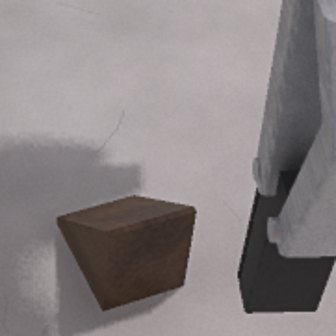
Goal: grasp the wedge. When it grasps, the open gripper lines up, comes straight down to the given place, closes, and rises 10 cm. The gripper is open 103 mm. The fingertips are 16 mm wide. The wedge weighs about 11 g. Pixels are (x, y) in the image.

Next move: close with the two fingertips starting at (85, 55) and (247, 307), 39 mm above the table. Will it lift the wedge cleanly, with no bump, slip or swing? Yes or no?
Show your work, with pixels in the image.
Way in: clear.
Between the pads: nothing. They close 6 mm short of it.
Answer: No
